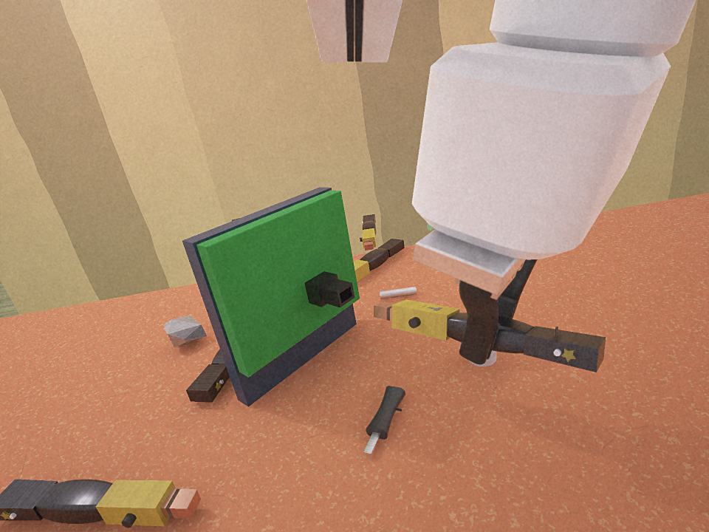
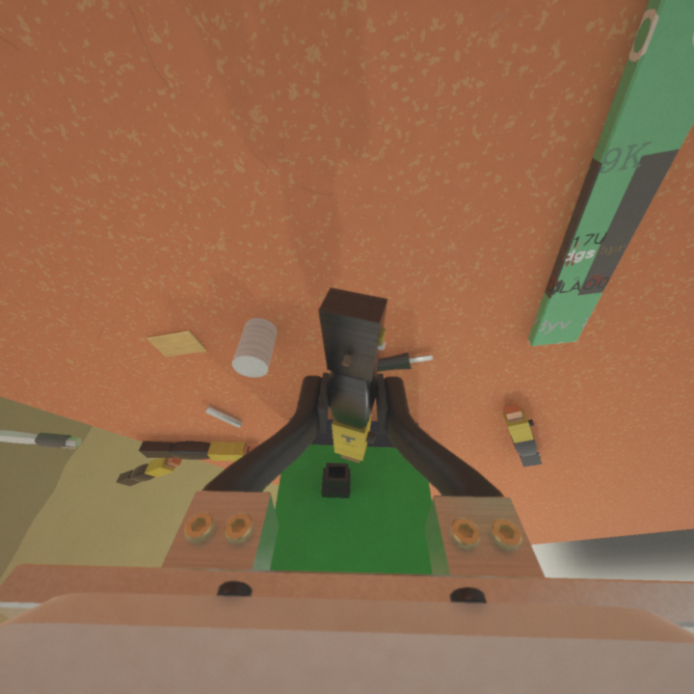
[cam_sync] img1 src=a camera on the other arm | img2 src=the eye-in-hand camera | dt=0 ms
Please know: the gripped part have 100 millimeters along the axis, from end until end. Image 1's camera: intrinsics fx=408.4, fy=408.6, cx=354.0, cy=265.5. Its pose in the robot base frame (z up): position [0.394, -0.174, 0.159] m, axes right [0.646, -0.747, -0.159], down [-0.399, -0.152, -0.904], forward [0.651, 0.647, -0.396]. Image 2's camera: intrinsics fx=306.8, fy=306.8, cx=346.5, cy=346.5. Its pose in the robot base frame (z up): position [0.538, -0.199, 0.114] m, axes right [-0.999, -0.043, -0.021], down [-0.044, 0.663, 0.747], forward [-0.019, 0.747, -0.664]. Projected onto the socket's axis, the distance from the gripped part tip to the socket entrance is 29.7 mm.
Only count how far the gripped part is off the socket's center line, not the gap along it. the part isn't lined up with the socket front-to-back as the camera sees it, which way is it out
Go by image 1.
forward, toward the camera
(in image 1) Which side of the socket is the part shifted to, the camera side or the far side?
The camera side, 6.7 mm.
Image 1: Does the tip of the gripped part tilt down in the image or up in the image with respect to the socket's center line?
down
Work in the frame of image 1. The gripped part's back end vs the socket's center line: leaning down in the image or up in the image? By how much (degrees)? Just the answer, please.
up, 4 deg
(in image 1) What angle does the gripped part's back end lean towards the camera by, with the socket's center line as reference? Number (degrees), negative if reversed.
-1
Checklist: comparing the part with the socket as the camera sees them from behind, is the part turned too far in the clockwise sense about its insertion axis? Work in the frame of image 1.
Yes
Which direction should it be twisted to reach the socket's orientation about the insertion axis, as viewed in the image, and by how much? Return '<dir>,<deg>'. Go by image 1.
counterclockwise,16
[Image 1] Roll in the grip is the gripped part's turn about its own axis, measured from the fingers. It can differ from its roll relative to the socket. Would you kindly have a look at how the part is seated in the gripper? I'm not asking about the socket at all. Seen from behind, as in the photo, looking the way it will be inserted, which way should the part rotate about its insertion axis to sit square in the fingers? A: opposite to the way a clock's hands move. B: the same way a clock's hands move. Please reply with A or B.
A
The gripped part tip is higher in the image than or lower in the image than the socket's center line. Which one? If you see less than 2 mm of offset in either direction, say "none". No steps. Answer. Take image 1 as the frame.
lower
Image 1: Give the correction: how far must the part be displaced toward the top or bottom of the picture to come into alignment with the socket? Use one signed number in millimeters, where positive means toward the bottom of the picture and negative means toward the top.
-2.8 mm
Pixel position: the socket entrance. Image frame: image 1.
[346, 295]
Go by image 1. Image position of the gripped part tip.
[378, 309]
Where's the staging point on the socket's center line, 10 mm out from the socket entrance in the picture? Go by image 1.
[359, 298]
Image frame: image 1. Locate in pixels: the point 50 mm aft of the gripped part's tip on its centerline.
[470, 327]
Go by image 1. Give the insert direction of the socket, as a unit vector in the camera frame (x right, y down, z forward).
[-0.75, -0.15, 0.65]
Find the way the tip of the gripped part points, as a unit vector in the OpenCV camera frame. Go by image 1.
[-0.77, -0.10, 0.63]
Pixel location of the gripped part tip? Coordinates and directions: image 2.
[352, 454]
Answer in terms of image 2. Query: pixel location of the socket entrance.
[336, 471]
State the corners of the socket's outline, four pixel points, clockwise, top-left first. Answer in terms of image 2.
[328, 465], [345, 466], [344, 478], [328, 477]
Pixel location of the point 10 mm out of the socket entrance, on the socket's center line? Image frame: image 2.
[337, 465]
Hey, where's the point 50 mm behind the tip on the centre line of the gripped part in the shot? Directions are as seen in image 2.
[352, 404]
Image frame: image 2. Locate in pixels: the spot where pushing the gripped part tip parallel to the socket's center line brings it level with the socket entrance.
[349, 475]
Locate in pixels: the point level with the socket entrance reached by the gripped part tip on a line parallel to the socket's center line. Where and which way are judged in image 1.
[337, 297]
